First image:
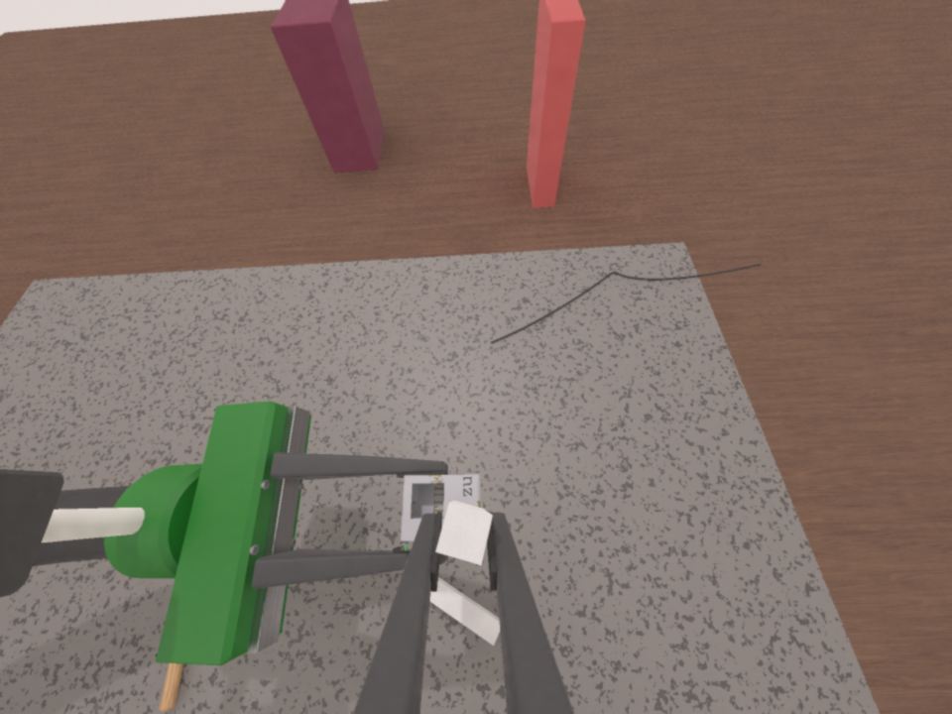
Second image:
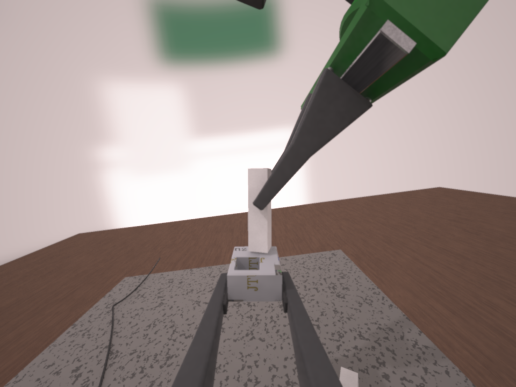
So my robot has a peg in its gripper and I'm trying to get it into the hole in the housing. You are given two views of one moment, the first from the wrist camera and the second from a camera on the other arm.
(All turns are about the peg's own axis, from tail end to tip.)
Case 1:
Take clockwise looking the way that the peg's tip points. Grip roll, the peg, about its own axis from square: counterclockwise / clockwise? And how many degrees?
15° clockwise

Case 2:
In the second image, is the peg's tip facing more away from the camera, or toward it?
Away

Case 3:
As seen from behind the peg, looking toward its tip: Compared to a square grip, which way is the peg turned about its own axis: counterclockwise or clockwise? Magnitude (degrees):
15° clockwise

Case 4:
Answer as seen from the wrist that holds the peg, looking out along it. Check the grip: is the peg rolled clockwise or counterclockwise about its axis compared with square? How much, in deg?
15° clockwise

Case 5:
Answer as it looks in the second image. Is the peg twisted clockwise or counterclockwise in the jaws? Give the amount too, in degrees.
15° clockwise
